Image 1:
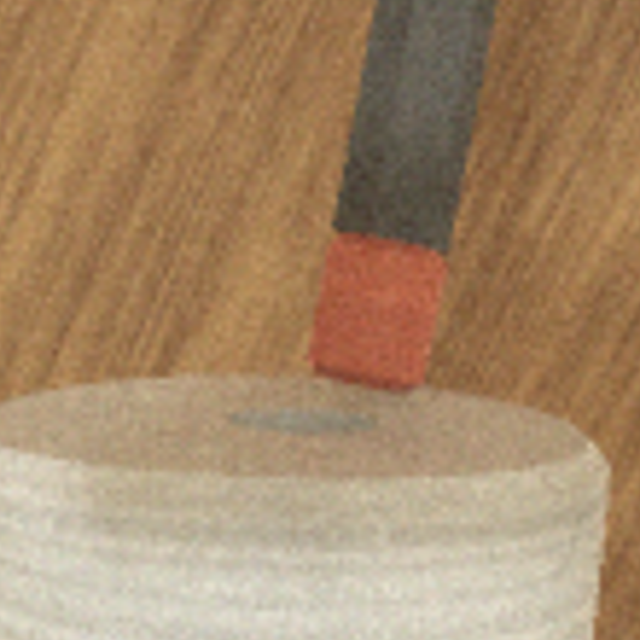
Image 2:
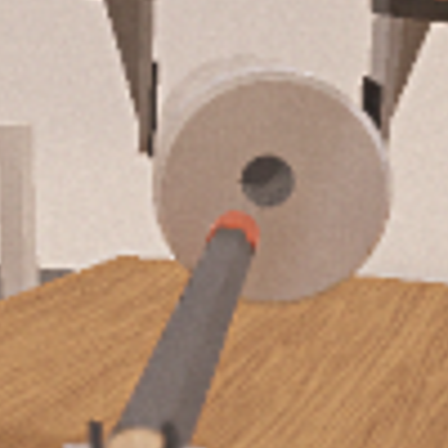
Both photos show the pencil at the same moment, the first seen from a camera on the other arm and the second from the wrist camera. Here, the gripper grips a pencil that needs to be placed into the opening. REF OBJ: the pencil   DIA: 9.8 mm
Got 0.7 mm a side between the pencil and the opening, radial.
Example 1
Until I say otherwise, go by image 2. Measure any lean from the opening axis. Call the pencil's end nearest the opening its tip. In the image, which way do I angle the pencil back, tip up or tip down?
Tip down
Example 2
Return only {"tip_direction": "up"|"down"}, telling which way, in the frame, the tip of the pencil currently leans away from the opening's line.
{"tip_direction": "up"}
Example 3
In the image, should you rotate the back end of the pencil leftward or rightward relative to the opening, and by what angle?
Rightward, 10°
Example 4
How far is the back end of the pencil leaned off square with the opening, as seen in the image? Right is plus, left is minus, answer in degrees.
-10°
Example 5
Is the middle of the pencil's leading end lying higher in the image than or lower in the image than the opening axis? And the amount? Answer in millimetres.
11 mm lower
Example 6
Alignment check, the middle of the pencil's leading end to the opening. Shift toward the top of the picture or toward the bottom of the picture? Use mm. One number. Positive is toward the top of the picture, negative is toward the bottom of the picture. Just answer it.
11
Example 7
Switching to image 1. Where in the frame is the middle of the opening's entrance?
(303, 420)
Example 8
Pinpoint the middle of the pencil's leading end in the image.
(362, 383)
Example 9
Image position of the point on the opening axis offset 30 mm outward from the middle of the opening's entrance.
(309, 19)
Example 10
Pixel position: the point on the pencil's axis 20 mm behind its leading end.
(408, 149)
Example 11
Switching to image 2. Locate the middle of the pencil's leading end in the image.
(236, 232)
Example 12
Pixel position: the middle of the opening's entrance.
(267, 181)
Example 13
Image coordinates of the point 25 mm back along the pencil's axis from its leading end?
(221, 267)
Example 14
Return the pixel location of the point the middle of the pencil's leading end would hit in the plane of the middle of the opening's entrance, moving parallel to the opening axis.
(235, 231)
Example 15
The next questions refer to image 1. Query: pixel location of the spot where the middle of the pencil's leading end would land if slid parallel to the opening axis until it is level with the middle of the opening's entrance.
(361, 400)
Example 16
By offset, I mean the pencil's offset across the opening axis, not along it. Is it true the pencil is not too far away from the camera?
No
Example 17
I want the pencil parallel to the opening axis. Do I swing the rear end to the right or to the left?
Left
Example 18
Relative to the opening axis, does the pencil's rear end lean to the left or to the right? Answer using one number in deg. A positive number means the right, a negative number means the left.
9
